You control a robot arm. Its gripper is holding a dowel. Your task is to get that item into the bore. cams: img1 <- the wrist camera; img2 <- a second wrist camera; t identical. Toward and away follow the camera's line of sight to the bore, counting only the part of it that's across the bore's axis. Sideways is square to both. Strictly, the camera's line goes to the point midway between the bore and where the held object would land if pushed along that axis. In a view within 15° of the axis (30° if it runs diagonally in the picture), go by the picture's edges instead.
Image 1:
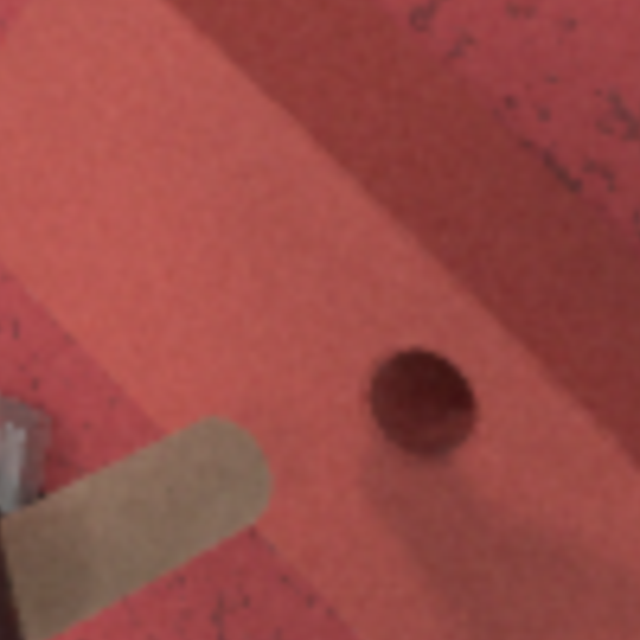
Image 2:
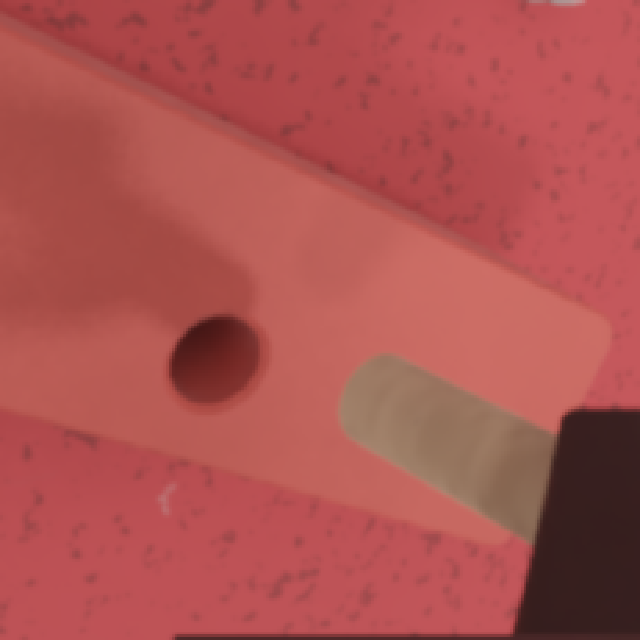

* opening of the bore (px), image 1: [419, 407]
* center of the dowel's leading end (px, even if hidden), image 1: [231, 468]
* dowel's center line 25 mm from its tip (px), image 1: [53, 563]
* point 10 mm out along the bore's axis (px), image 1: [382, 446]
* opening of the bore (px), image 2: [218, 362]
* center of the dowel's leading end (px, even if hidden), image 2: [371, 395]
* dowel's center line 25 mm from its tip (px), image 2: [513, 471]
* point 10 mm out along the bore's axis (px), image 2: [247, 392]
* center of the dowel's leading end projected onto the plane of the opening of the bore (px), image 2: [299, 335]
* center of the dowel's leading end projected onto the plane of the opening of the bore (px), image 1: [321, 388]

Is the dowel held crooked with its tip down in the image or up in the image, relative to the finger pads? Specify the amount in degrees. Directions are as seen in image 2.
0 degrees

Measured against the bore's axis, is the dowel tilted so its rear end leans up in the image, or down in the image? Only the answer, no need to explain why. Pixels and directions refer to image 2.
up

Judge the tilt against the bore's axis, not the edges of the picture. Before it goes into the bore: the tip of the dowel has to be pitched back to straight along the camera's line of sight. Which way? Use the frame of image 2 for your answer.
Away from the lens

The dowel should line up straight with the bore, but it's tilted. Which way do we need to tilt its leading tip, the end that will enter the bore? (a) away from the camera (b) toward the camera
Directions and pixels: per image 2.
a

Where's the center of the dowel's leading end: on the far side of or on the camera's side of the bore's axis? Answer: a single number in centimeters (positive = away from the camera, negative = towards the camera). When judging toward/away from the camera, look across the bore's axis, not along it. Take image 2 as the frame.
+0.6

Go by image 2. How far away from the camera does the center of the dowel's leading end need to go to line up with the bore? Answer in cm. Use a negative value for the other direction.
-0.6

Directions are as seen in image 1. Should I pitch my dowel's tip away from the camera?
Yes.

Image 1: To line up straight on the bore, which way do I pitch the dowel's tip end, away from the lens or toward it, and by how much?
Away from the lens, 6°
